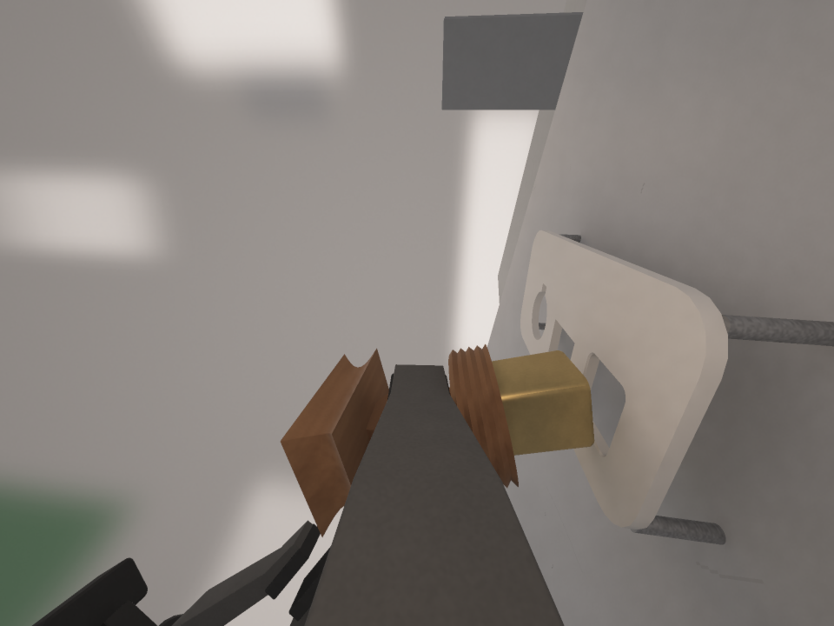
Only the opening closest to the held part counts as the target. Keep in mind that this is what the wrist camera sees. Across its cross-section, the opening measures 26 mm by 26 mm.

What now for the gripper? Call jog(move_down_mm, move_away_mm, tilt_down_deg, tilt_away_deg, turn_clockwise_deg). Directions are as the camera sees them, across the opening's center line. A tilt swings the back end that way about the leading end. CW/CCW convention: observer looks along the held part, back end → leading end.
jog(1.7, -0.1, -14, -6, 4)
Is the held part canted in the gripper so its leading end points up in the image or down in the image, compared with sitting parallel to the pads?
up
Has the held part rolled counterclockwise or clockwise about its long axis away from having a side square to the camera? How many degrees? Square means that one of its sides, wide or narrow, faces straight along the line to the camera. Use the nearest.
clockwise, 36°
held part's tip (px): [576, 394]
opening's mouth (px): [596, 401]
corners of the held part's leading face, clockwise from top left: [560, 348], [590, 382], [595, 448], [566, 403]
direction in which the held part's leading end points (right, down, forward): [0.97, -0.19, -0.15]
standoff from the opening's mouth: 6.6 mm
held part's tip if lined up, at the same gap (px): [576, 399]
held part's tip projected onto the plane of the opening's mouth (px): [596, 396]
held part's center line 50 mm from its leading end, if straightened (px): [434, 380]
